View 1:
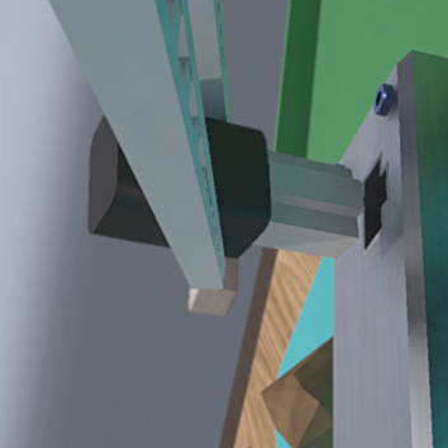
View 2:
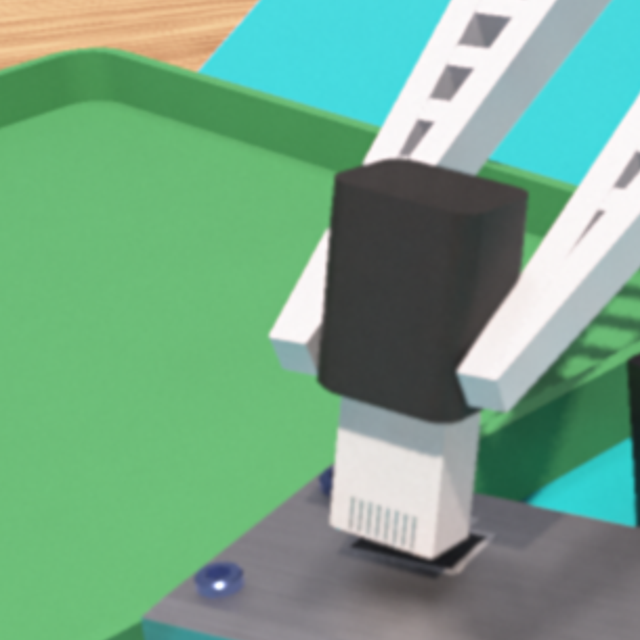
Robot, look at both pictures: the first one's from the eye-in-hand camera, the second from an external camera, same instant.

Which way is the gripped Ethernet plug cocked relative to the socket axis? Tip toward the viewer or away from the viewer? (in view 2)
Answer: toward
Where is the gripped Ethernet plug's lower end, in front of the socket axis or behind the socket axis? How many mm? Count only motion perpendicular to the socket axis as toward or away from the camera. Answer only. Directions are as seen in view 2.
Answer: 2.9 mm in front
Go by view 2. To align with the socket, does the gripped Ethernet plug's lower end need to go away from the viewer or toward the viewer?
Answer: away
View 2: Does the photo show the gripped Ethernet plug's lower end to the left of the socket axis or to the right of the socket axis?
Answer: left
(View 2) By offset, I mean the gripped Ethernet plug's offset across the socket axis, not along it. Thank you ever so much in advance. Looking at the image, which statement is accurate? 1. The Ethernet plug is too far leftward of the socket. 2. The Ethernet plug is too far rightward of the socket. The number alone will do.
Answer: 1
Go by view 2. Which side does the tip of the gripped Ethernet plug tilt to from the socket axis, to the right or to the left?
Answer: left
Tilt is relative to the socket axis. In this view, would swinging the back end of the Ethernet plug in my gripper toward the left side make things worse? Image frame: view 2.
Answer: No
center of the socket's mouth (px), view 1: [372, 204]
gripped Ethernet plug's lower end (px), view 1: [345, 214]
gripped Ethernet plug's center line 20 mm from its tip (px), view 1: [217, 188]
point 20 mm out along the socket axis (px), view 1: [236, 179]
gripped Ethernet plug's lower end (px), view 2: [399, 532]
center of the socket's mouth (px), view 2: [418, 542]
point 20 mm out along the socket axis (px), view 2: [399, 364]
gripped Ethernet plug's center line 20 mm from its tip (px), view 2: [417, 343]
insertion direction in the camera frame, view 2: [0.01, 0.89, 0.45]
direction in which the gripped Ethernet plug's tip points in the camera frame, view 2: [-0.15, 0.93, 0.33]
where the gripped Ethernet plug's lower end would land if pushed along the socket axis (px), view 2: [402, 559]
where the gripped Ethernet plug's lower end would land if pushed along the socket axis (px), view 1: [364, 217]
